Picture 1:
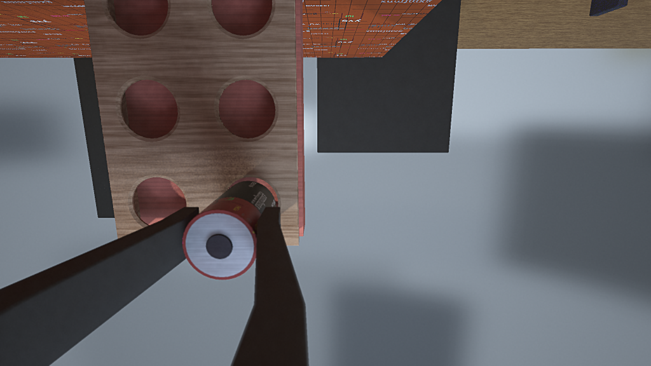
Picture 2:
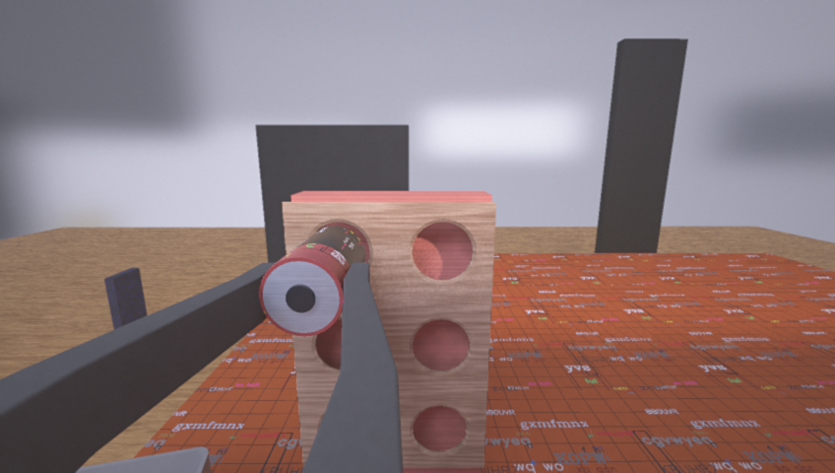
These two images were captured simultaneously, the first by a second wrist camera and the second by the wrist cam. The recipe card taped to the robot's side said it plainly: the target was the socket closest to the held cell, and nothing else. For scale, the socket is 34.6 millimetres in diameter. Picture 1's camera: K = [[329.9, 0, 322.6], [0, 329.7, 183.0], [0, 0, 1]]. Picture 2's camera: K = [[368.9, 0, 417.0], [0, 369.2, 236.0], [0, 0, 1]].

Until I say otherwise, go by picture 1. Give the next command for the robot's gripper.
It's lined up and straight, so push it straight in.

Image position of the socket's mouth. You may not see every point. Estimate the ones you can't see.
[250, 204]

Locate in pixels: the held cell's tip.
[249, 206]

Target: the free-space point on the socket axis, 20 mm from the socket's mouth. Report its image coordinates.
[243, 213]

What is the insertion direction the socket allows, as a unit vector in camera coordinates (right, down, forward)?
[0.00, -0.21, 0.98]

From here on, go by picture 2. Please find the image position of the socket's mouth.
[338, 252]

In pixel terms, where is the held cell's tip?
[335, 255]

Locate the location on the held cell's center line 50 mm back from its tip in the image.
[309, 287]

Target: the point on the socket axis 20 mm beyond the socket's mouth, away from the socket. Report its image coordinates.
[330, 262]

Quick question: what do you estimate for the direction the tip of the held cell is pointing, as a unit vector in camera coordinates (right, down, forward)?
[0.00, -0.22, 0.98]

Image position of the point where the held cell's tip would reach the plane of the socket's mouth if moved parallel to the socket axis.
[338, 252]

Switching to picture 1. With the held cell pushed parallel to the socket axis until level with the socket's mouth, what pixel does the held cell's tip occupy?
[251, 204]
